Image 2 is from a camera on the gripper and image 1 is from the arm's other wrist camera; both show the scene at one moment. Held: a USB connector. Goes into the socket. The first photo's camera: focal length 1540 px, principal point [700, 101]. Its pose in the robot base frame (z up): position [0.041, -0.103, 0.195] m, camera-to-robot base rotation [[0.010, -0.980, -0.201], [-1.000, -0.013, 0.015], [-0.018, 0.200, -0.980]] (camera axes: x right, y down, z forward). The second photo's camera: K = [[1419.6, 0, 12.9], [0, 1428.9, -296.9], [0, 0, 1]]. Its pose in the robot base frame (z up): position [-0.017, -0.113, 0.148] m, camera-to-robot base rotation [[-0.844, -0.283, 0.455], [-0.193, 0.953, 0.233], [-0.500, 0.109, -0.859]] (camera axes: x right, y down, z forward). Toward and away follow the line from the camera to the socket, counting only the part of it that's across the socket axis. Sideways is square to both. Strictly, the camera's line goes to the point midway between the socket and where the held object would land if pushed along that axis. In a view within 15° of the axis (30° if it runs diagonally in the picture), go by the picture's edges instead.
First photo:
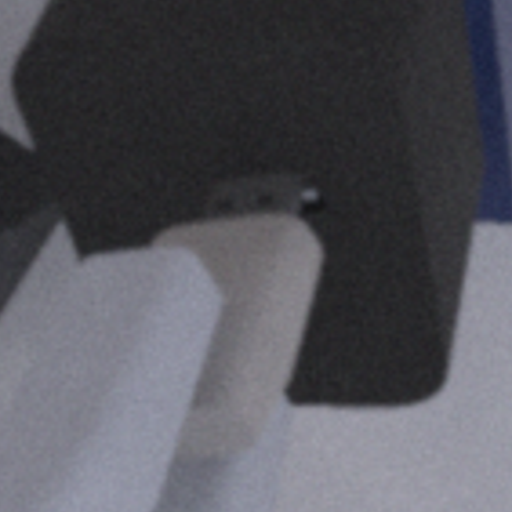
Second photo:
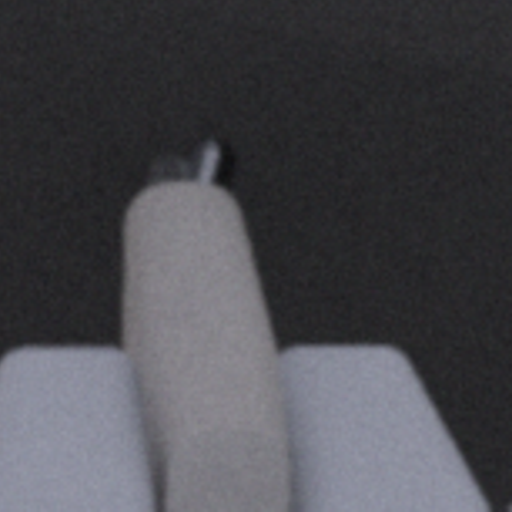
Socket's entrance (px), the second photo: [202, 202]
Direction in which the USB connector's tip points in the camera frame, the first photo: [0.02, -0.67, 0.74]
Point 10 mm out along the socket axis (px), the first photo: [248, 289]
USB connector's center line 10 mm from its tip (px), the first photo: [230, 273]
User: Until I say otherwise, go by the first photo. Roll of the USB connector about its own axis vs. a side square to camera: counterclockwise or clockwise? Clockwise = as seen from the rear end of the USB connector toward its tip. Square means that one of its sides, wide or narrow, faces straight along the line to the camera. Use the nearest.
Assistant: Counterclockwise
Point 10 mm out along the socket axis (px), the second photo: [225, 303]
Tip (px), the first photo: [259, 185]
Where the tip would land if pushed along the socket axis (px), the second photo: [167, 210]
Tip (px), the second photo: [168, 211]
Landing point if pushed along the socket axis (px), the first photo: [259, 183]
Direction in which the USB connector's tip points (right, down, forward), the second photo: [0.00, -0.24, 0.97]
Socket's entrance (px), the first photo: [275, 200]
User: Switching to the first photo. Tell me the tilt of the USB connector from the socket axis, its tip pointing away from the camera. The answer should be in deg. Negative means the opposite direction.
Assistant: 0
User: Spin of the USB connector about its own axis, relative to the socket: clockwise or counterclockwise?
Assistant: Counterclockwise
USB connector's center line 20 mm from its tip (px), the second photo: [210, 444]
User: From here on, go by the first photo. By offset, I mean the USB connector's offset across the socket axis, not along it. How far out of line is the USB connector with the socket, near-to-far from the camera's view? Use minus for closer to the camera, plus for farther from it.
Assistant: -1.5 mm
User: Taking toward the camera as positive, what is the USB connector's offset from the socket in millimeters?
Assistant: 1.5 mm
